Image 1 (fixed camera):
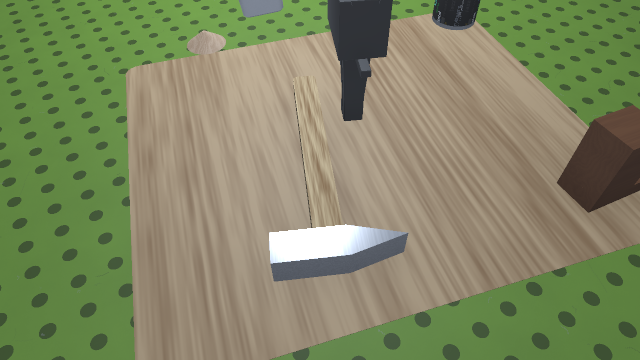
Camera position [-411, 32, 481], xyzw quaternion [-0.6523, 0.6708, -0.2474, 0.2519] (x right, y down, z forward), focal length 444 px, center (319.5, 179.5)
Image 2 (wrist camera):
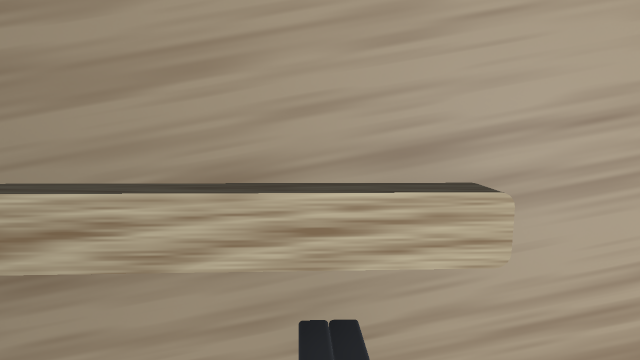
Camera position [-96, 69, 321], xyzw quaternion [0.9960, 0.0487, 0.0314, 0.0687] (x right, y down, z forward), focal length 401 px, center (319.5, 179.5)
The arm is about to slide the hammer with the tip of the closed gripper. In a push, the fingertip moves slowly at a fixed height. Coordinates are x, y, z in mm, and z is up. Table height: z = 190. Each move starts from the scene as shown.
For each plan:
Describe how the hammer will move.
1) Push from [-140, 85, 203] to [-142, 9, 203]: It slides, and turns clockwise by about 30° (seen from above).
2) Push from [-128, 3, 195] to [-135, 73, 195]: It slides, and turns counterclockwise by about 35° (seen from above).
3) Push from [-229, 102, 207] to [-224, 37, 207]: It slides along with almost no turn.
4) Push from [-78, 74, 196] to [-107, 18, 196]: It slides, and turns clockwise by about 20° (seen from above).
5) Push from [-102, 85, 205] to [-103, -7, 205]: It slides, and turns clockwise by about 30° (seen from above).
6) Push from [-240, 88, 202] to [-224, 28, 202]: It slides along with almost no turn.
